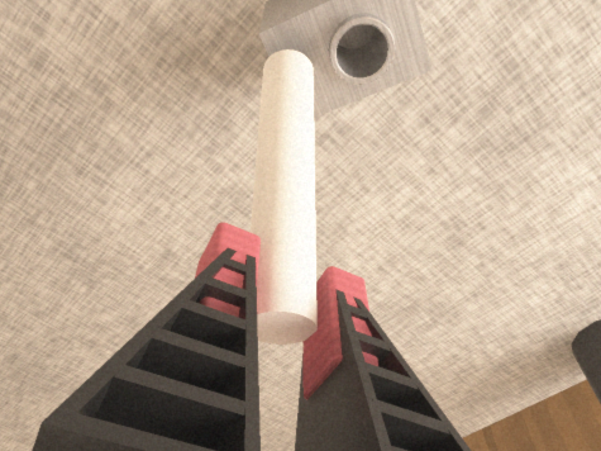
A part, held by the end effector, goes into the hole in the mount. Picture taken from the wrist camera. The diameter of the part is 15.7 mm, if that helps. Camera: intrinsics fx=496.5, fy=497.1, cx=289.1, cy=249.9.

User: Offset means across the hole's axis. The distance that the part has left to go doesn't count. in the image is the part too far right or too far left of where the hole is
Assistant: too far left
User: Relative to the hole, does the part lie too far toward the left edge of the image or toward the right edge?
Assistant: It lies too far toward the left edge.
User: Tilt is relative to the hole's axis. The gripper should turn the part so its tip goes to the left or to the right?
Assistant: So the tip goes to the left.
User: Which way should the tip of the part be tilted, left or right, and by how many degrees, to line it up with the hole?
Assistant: Left, 3.7 degrees
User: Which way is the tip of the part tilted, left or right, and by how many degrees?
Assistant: Right, 3.7 degrees
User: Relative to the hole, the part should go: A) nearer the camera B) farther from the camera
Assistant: A
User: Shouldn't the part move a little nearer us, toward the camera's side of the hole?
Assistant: Yes
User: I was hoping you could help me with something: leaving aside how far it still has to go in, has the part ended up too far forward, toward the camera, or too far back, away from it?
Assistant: back
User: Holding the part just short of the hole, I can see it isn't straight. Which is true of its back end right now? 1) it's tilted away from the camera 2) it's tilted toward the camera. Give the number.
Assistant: 1
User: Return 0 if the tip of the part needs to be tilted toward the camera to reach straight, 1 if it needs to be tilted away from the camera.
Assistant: 1
